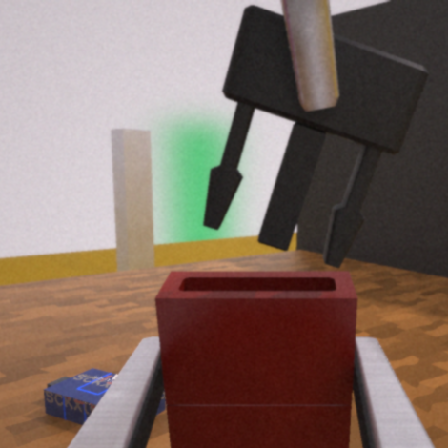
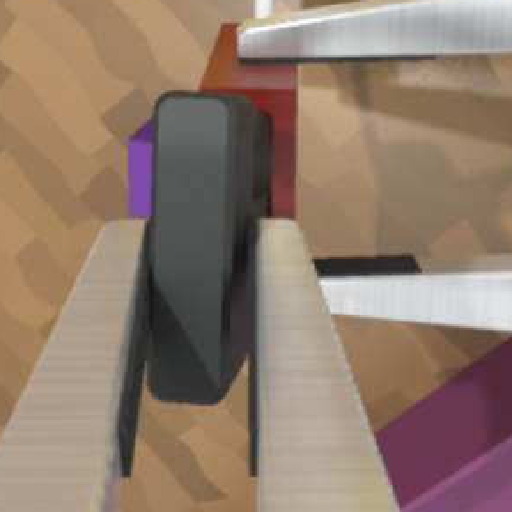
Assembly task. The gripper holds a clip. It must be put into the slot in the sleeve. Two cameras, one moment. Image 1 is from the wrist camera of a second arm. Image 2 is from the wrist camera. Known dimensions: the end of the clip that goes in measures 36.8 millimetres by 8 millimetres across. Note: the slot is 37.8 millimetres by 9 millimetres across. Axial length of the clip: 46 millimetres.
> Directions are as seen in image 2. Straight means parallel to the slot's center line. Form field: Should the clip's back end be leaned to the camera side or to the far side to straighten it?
The back end should be leaned 17° to the far side.
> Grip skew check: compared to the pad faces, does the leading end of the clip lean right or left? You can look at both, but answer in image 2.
right
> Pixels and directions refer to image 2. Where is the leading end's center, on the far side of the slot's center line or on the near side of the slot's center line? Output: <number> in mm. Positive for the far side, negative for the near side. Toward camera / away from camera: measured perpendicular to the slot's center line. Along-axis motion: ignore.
-4
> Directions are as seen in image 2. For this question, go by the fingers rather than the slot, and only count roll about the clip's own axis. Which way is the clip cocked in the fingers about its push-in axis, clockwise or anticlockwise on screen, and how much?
clockwise, 2°
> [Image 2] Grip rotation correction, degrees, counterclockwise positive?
+2°
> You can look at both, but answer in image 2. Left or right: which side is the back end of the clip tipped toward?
Left
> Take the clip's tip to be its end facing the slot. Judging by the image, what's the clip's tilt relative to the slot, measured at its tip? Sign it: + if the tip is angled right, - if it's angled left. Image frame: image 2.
8°
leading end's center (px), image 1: (272, 244)
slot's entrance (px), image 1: (258, 284)
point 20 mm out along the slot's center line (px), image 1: (256, 203)
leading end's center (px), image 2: (244, 211)
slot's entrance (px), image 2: (248, 206)
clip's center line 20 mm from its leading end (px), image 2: (225, 224)
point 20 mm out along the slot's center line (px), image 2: (241, 254)
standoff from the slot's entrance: 10 mm
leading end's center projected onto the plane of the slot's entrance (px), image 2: (248, 188)
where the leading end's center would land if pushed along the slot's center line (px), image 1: (272, 284)
